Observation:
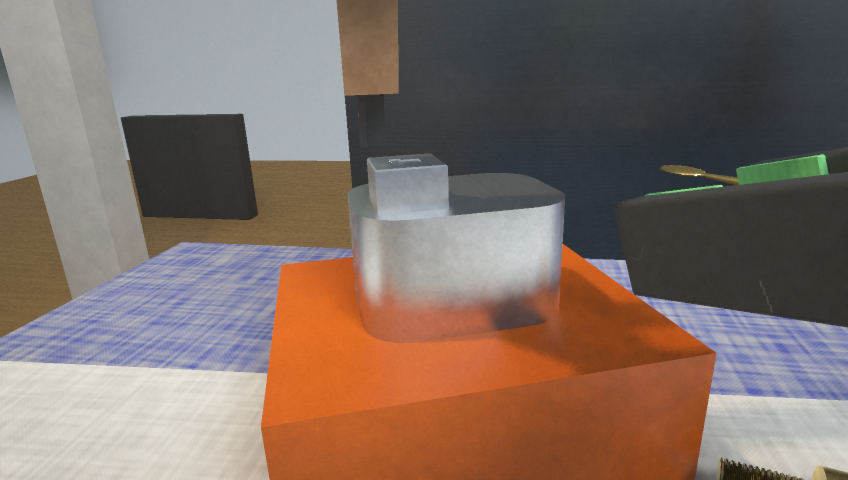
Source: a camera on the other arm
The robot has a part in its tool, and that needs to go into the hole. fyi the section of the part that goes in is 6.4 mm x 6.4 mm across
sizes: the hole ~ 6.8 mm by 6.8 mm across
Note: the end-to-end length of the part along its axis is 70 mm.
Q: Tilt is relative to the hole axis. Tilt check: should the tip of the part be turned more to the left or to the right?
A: right
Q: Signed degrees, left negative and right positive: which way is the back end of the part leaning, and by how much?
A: +2°
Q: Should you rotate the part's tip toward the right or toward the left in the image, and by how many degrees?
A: Toward the right, 2°
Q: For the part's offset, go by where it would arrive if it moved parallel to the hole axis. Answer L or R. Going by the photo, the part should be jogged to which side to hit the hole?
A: R
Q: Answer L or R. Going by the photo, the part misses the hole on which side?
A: L
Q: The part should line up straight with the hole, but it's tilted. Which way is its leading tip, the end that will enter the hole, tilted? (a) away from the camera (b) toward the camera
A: a
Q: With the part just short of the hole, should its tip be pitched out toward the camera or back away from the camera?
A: Out toward the camera
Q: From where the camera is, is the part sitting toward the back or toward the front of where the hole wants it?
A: back
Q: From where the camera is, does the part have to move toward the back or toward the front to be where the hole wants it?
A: front
